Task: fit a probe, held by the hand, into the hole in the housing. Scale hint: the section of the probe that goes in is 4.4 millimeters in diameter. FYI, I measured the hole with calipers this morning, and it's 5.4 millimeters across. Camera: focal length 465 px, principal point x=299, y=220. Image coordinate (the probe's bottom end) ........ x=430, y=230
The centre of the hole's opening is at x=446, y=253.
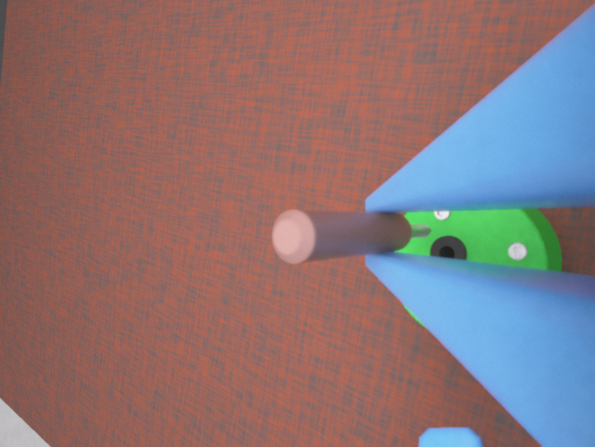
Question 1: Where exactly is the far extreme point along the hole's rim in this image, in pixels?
x=439, y=254
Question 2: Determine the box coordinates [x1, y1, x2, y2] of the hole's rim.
[439, 245, 454, 261]
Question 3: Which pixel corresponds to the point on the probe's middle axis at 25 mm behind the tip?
x=399, y=231
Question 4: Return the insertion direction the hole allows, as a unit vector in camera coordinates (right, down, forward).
[0.59, 0.00, 0.81]
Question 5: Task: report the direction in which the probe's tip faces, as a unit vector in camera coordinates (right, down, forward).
[0.59, 0.00, 0.81]
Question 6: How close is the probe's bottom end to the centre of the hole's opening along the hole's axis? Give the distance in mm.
7.1 mm
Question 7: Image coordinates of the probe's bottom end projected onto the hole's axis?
x=439, y=255
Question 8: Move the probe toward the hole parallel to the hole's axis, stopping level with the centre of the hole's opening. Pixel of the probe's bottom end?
x=438, y=230
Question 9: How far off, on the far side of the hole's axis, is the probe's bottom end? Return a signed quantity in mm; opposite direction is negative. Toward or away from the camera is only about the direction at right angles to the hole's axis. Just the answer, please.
1.9
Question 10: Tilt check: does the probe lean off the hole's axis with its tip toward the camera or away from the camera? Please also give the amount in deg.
0°
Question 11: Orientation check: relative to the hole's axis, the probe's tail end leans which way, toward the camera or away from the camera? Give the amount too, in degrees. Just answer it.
0°
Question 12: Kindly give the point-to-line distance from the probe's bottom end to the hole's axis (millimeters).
8.6
